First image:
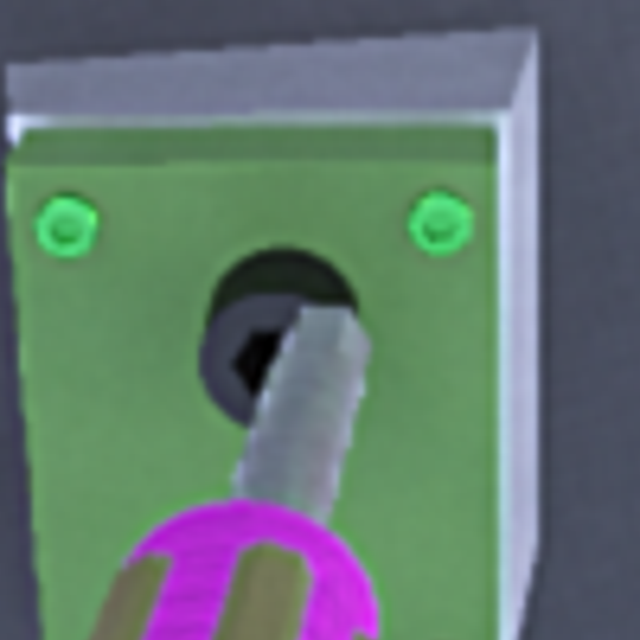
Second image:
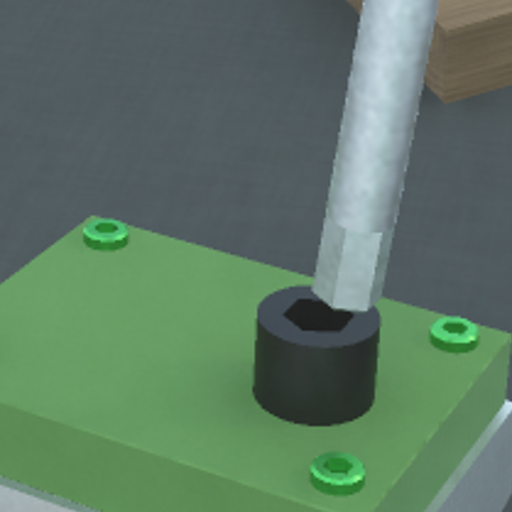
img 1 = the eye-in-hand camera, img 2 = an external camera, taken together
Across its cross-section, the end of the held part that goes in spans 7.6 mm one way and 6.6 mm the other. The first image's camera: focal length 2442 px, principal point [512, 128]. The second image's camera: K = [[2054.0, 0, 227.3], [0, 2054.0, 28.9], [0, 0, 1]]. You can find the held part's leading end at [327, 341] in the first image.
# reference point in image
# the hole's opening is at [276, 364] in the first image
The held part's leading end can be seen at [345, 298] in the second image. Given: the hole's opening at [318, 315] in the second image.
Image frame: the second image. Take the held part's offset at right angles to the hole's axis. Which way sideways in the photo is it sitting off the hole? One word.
right

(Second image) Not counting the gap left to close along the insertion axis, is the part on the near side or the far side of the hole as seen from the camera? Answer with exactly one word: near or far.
near

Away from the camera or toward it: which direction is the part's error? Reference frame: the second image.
Toward the camera.

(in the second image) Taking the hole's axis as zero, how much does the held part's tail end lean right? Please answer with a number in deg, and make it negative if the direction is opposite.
6

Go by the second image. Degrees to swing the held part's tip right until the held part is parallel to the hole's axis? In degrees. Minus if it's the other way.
6

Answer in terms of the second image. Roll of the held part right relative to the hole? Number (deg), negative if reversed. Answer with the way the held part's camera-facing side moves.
0
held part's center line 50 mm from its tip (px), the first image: [247, 613]
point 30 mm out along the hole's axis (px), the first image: [250, 537]
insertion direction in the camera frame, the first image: [-0.02, -0.36, 0.93]
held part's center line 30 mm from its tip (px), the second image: [392, 44]
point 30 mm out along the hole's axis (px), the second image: [335, 71]
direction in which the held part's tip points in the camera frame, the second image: [-0.14, 0.92, 0.36]
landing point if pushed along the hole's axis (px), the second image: [342, 347]
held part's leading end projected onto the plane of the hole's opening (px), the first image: [331, 311]
